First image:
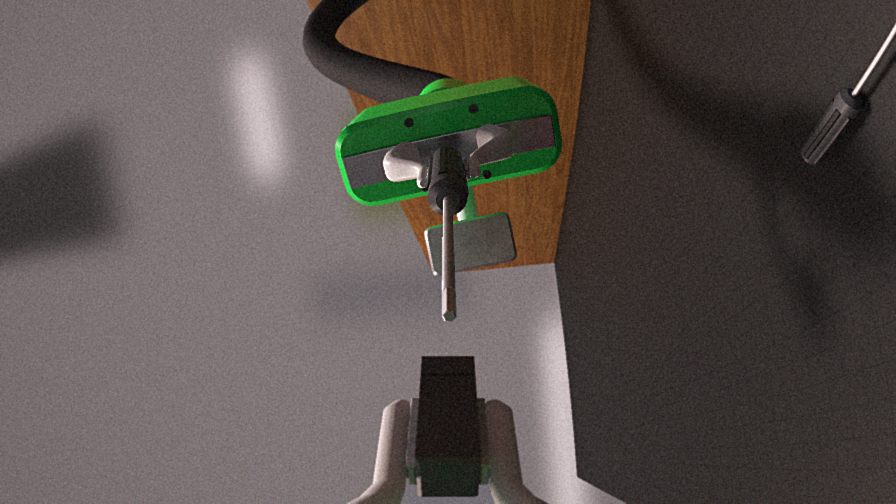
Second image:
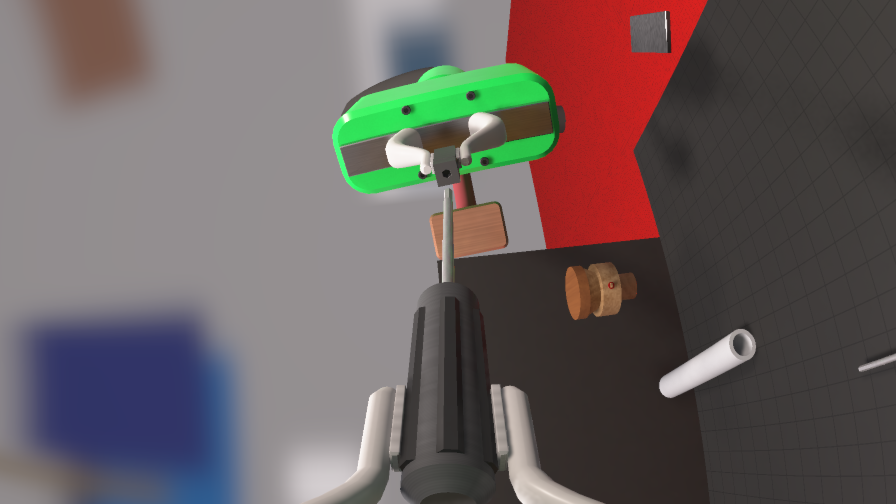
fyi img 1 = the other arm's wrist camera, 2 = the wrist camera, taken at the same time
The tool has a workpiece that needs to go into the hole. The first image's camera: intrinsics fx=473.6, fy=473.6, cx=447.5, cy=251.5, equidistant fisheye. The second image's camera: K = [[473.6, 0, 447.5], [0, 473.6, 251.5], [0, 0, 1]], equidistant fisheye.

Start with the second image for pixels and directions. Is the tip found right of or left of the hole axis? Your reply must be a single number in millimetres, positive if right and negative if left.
+0.5
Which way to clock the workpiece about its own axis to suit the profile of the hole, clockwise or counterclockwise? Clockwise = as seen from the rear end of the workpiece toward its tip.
counterclockwise
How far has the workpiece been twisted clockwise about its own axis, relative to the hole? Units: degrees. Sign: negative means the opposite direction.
+23
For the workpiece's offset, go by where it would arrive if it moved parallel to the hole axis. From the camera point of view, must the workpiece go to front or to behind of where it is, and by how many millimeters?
To front, 1.0 mm
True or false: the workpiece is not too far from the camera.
False
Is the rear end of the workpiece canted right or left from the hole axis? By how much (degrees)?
0°
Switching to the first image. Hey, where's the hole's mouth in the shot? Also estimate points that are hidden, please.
[447, 376]
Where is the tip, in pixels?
[449, 316]
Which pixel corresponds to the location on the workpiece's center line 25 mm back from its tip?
[448, 263]
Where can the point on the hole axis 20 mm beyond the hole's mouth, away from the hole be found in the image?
[447, 316]
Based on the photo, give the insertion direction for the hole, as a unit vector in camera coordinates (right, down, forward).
[0.00, 0.44, -0.90]
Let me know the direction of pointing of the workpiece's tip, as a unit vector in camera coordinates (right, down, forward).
[0.01, 0.44, -0.90]
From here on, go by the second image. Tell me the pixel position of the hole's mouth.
[446, 173]
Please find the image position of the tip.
[448, 191]
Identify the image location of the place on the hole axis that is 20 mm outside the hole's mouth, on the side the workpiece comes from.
[446, 190]
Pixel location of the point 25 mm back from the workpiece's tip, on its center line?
[448, 218]
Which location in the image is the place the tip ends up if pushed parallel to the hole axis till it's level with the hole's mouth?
[447, 175]
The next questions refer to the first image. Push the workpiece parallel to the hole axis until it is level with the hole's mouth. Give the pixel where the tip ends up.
[449, 372]
